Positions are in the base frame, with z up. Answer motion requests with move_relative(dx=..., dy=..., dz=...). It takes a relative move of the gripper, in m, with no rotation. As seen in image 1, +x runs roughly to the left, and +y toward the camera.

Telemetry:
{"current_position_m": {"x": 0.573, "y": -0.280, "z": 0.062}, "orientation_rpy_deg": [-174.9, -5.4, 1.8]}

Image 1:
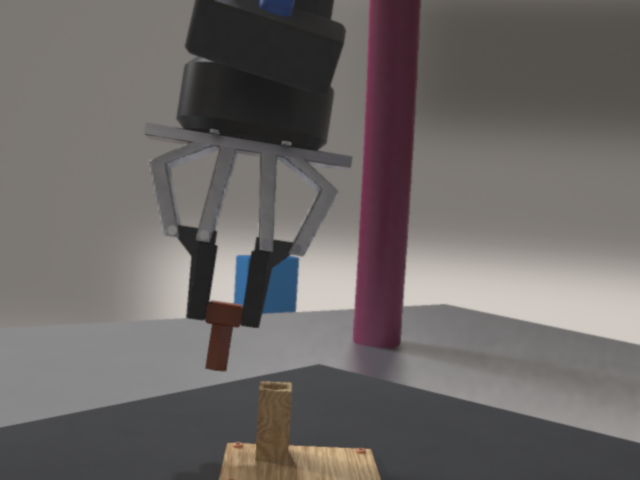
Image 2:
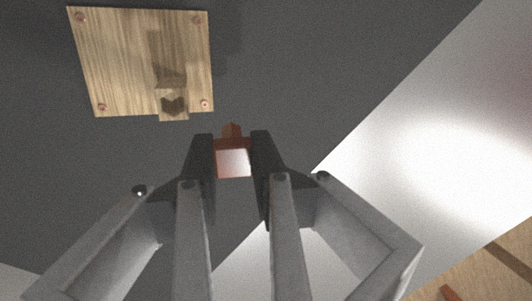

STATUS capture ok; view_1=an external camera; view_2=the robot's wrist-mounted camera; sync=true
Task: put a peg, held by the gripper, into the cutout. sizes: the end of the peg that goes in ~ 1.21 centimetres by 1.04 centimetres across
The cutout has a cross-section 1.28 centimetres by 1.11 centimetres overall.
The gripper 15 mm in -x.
move_relative(dx=-0.015, dy=0.000, dz=0.000)
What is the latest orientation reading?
[-174.9, -5.4, 1.8]
